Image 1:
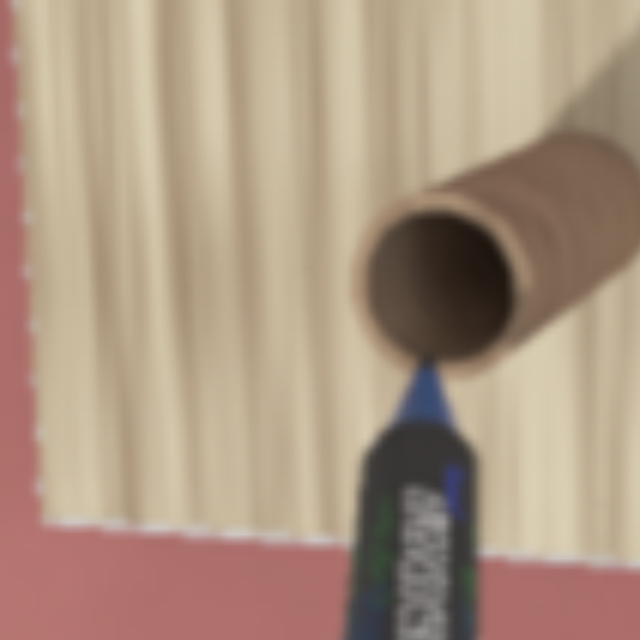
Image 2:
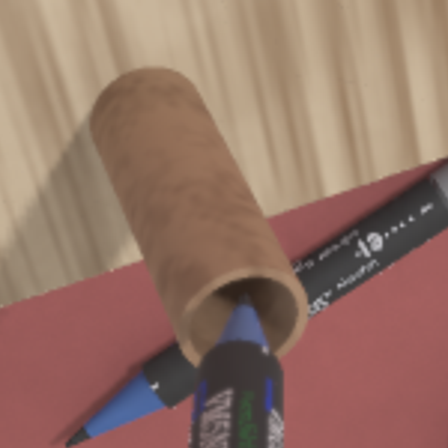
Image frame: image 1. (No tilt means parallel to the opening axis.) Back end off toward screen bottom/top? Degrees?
Toward screen bottom, 15°

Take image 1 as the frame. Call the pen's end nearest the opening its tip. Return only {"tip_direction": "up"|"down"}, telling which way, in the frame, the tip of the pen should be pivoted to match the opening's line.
{"tip_direction": "down"}

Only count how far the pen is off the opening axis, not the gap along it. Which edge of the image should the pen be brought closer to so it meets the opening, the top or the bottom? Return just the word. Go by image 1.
top

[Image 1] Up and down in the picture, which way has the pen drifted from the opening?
Down

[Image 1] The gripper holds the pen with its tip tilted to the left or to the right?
The tip is tilted to the left.

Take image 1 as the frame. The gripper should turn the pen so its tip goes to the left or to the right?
So the tip goes to the right.
